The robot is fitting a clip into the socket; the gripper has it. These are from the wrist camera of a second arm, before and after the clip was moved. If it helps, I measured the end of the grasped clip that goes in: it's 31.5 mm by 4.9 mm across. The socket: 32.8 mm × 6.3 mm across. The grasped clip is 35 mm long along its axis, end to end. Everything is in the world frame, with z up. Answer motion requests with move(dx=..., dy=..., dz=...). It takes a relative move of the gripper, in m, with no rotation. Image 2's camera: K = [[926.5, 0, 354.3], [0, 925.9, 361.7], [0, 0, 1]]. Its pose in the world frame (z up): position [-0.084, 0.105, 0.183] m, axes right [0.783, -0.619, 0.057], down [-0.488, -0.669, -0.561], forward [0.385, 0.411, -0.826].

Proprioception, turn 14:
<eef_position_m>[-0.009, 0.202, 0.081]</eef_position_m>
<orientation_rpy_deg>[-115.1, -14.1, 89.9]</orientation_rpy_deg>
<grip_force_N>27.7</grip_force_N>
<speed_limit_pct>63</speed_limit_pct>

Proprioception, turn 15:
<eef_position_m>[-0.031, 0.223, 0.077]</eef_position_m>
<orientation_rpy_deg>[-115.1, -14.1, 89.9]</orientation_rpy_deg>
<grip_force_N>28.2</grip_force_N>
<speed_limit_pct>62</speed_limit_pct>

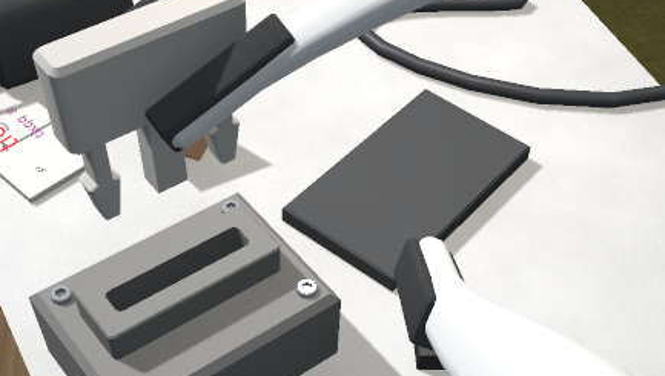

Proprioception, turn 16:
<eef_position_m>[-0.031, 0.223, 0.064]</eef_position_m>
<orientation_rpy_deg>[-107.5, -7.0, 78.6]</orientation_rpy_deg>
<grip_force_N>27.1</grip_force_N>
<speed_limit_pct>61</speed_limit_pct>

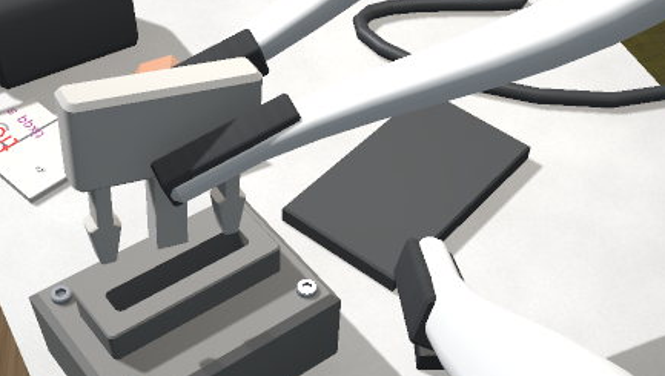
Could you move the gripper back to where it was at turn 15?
move(dx=0.000, dy=0.000, dz=0.013)
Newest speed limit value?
61%
